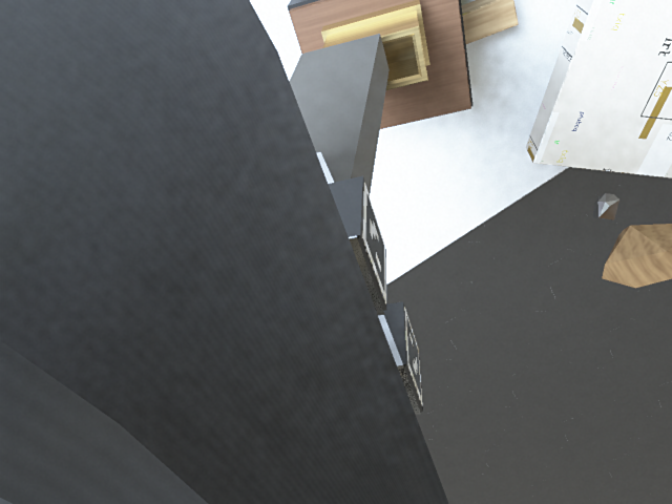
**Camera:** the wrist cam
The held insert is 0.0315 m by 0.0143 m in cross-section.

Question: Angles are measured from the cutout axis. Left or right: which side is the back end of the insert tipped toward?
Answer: Left
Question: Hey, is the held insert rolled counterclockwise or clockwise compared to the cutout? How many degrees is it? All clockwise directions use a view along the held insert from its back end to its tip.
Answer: 1 degree counterclockwise
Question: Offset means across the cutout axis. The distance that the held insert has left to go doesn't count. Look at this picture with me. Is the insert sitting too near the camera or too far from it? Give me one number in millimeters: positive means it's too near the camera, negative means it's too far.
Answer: +2 mm
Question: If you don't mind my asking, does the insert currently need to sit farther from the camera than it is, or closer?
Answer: farther
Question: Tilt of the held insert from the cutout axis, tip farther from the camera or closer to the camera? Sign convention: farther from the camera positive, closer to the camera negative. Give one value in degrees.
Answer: -7
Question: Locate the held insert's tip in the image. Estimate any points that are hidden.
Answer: [345, 60]
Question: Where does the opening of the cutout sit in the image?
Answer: [375, 66]
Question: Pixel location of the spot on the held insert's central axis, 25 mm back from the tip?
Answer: [336, 91]
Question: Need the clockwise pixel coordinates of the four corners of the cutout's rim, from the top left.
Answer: [331, 58], [412, 36], [419, 74], [341, 94]
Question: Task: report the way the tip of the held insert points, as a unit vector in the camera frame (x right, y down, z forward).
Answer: [0.14, -0.71, 0.69]
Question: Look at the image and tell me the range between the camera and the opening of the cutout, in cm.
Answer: 20.8 cm
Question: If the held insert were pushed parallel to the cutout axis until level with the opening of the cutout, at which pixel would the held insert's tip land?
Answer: [345, 58]
